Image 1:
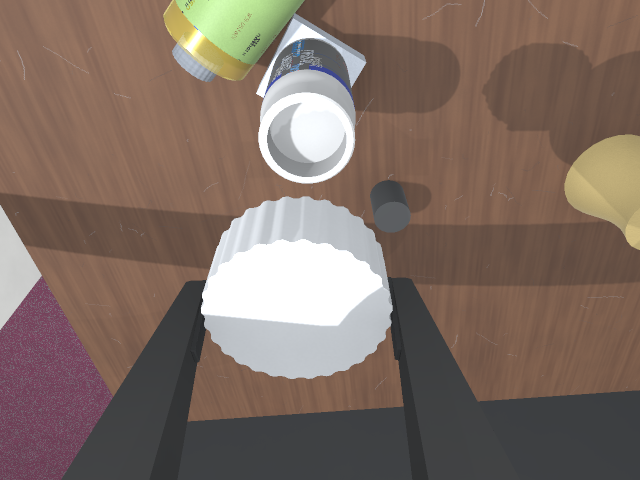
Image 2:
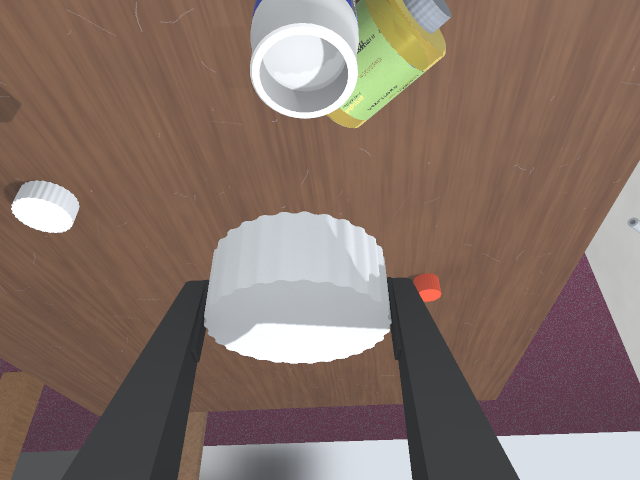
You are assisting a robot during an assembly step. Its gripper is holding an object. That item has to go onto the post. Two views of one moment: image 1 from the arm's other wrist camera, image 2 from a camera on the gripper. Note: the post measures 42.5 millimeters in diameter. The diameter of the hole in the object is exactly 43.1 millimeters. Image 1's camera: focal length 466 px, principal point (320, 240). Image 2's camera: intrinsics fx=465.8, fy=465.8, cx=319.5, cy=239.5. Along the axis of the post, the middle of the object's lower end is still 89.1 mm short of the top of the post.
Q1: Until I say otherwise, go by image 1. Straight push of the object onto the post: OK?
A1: Yes. It's lined up and straight, so guide it straight on.
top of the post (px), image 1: (306, 141)
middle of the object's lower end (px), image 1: (299, 269)
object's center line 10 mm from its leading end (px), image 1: (298, 293)
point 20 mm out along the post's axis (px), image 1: (305, 161)
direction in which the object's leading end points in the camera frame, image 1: [0.00, -0.57, 0.82]
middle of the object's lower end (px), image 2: (299, 265)
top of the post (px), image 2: (303, 76)
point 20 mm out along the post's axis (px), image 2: (303, 108)
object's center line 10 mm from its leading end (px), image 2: (298, 297)
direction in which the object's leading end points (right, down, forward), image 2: [-0.01, -0.80, 0.59]
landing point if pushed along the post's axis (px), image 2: (303, 76)
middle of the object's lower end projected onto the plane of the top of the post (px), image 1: (306, 141)
